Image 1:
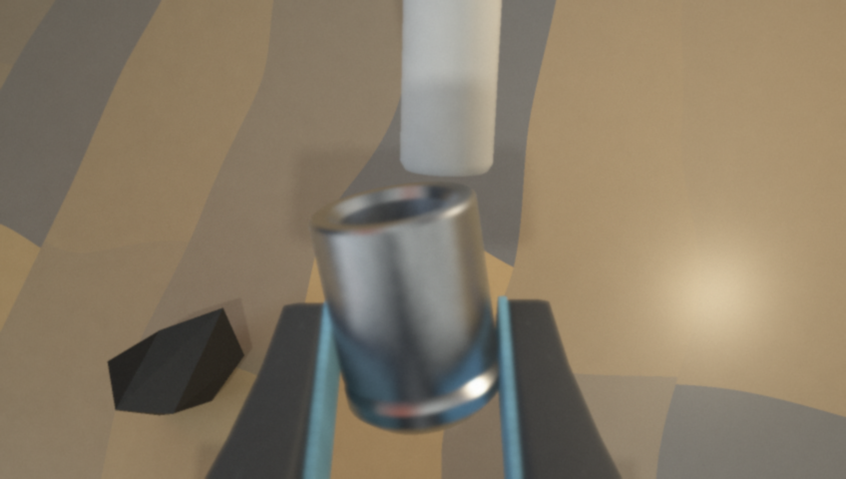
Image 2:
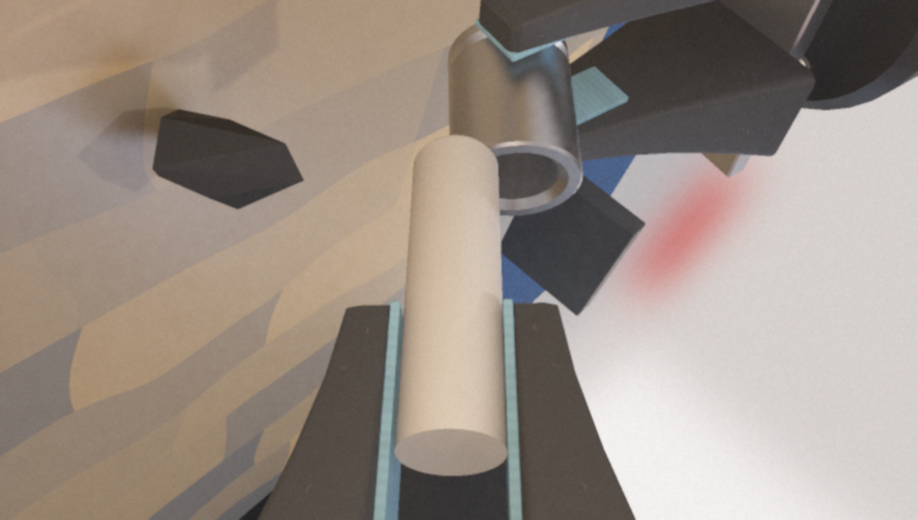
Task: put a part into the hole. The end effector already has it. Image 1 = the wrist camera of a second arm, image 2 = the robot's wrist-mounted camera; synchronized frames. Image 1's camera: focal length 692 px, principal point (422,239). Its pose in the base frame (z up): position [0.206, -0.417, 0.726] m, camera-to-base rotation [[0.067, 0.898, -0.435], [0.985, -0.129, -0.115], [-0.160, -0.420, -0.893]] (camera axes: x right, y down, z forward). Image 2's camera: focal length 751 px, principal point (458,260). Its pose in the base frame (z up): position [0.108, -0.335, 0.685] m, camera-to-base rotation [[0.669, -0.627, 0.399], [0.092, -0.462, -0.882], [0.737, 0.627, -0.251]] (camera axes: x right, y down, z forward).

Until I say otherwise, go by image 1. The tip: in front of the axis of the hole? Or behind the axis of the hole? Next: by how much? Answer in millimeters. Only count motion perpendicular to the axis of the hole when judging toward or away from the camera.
behind, 9 mm

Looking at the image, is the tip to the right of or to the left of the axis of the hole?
right

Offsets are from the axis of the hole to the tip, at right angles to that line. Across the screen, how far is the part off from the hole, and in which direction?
7 mm to the right

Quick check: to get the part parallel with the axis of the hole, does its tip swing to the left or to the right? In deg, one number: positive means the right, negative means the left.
11

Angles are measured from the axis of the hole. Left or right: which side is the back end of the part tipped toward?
Right

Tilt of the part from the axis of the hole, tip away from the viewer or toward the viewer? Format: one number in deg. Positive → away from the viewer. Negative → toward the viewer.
-2

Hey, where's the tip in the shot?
(446,168)

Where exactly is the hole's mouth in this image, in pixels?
(391,203)

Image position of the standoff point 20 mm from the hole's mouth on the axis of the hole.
(360,30)

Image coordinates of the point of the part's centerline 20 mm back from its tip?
(452,7)

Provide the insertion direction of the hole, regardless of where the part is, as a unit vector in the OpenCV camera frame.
[0.16, 0.94, 0.30]

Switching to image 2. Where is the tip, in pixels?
(455,163)

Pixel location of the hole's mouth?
(516,183)

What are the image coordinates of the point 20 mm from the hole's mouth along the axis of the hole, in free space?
(525,303)

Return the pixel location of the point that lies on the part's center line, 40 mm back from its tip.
(451,420)

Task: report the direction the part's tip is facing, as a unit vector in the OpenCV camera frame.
[0.01, -0.79, 0.62]

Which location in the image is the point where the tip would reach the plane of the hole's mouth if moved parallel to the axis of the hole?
(455,156)

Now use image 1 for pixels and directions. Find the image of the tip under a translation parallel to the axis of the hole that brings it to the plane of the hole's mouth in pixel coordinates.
(447,177)
